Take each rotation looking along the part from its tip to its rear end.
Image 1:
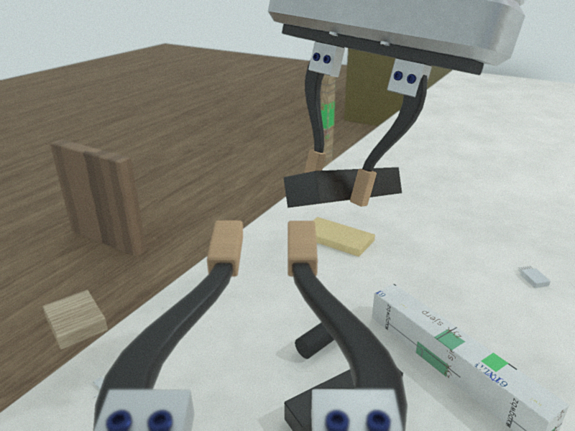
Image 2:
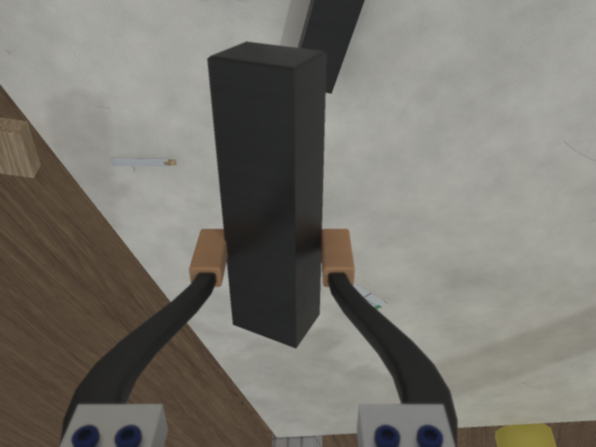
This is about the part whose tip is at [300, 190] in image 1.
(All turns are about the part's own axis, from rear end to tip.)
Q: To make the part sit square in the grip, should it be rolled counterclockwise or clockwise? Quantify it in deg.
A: clockwise, 27°
